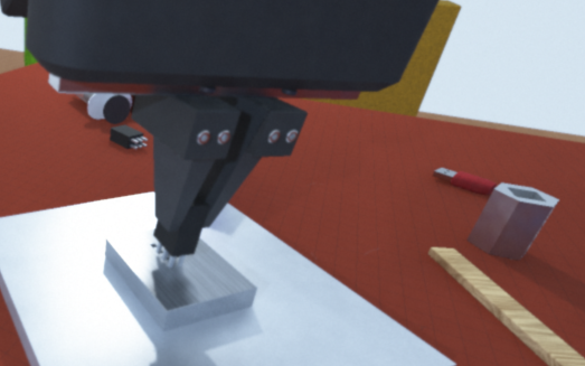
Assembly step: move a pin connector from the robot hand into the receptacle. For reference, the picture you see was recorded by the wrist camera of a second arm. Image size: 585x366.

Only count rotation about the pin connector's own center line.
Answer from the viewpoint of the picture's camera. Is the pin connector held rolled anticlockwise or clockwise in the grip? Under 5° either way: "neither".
neither
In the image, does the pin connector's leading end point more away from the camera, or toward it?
away
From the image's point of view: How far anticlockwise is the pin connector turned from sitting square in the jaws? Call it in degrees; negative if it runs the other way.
0
